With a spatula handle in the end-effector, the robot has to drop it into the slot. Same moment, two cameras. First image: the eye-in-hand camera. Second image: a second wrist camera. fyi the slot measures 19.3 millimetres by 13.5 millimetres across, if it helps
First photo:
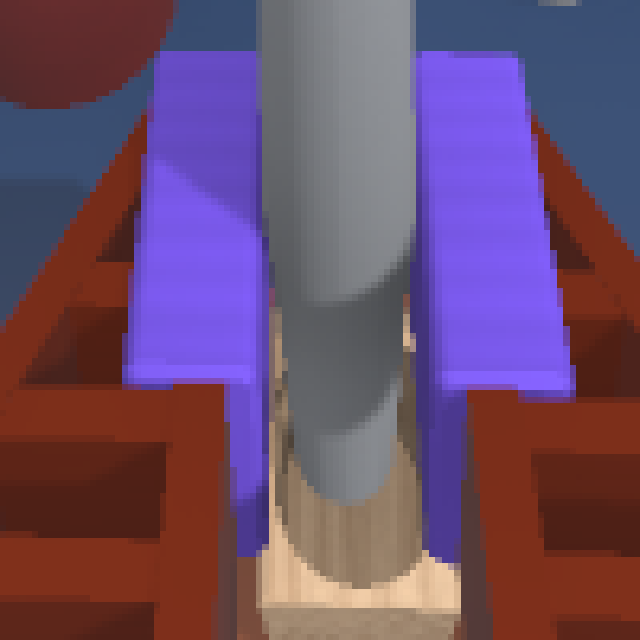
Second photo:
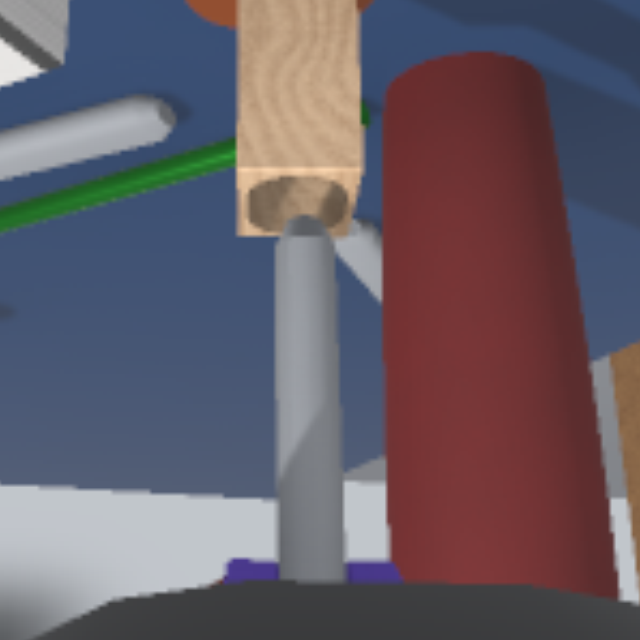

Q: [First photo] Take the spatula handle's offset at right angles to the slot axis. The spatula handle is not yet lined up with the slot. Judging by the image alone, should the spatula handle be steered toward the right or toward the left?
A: Toward the right

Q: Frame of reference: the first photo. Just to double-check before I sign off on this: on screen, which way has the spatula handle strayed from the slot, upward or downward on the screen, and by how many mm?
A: Upward, 2 mm
